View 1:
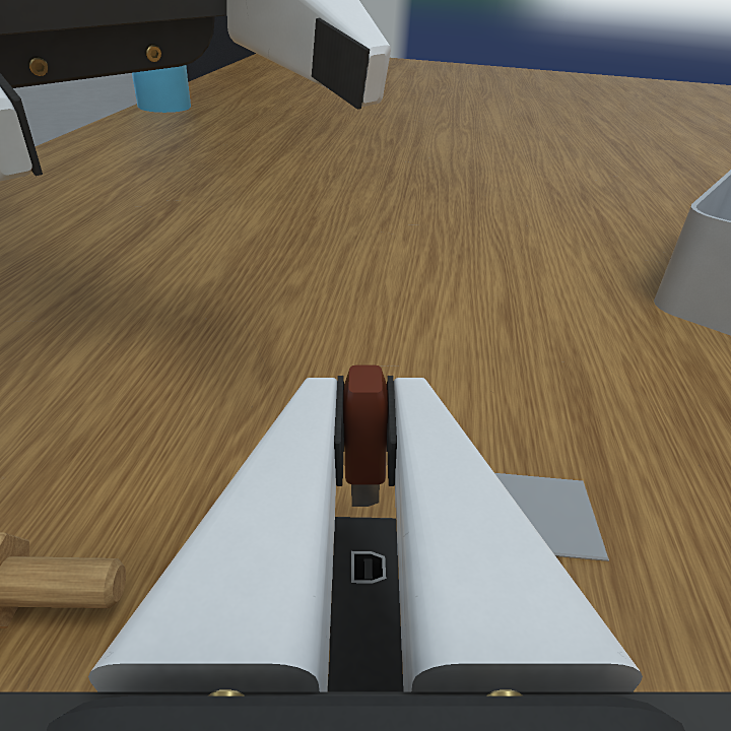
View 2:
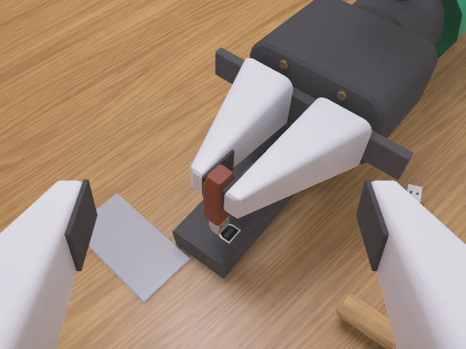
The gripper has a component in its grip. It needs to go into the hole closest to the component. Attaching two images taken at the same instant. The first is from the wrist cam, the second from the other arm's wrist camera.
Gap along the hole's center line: 20 mm
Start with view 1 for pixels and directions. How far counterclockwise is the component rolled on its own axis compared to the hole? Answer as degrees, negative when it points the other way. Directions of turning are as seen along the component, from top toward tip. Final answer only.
-1
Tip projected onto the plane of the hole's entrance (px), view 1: (361, 541)
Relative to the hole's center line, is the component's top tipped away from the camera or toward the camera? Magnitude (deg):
Toward, 5°
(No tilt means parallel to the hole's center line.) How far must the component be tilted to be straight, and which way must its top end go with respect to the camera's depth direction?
5 degrees, top end away from the camera
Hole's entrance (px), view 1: (368, 567)
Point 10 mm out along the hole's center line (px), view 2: (227, 222)
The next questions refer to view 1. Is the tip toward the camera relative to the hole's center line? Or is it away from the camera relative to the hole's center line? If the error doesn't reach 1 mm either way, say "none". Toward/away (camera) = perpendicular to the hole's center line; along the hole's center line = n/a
Away
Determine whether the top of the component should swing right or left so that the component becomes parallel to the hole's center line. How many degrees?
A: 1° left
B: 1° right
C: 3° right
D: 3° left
C
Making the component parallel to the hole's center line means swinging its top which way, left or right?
Right
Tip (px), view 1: (365, 494)
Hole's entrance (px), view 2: (228, 232)
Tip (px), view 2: (218, 226)
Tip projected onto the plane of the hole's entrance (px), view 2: (221, 245)
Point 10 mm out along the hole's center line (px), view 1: (370, 544)
